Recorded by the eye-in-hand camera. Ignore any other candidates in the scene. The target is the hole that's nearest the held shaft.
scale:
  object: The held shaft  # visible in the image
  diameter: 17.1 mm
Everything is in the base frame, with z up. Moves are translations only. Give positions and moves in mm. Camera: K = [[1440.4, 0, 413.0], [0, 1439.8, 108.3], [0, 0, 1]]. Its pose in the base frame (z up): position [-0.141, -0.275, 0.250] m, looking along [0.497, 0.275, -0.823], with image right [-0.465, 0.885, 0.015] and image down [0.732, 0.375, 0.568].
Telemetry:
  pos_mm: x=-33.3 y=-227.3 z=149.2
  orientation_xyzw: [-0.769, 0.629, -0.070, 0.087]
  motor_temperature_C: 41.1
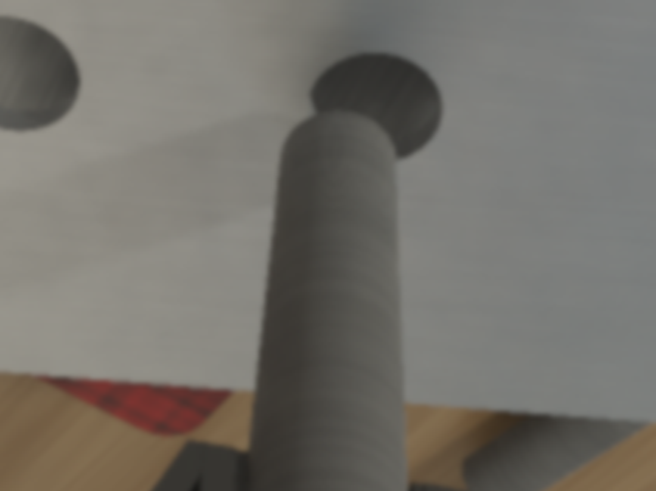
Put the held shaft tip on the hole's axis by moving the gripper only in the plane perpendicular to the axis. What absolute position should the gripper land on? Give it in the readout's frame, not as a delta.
x=-39.2 y=-224.2 z=149.2
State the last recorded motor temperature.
41.1 C
